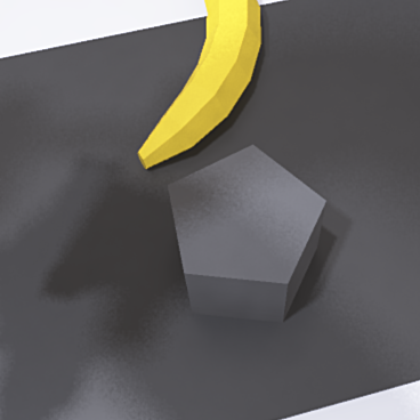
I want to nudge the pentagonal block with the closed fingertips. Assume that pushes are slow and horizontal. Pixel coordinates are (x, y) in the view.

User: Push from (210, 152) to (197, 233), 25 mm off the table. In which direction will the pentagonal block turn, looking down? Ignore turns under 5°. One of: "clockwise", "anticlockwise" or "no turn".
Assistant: anticlockwise
